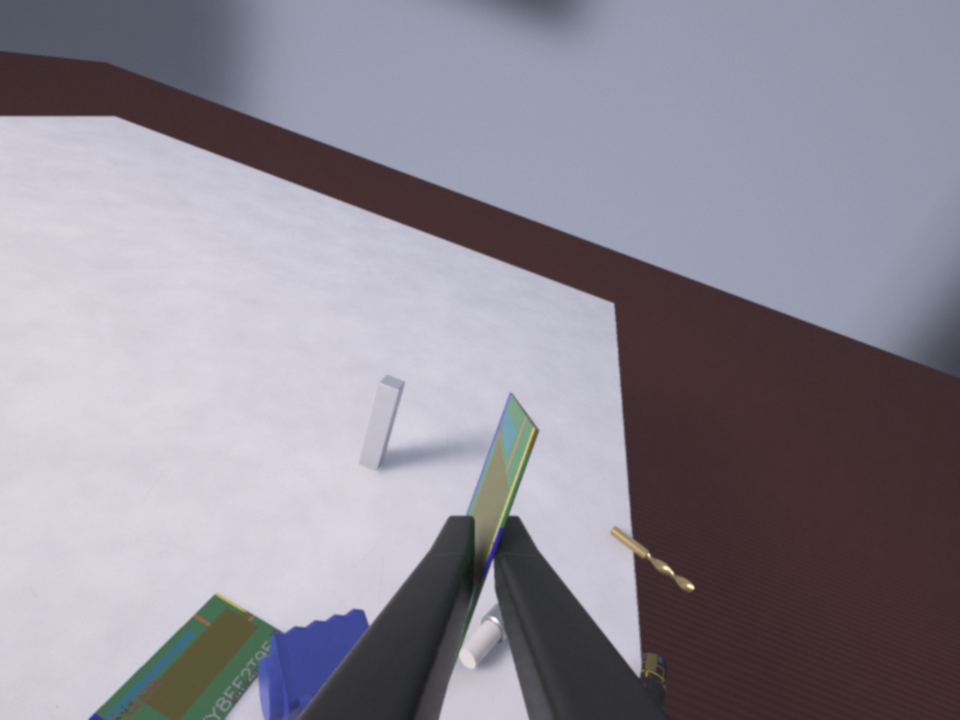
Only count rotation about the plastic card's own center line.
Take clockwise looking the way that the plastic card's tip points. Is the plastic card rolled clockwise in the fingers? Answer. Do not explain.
Yes
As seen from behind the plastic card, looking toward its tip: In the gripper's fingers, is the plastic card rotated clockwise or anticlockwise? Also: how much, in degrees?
20 deg clockwise
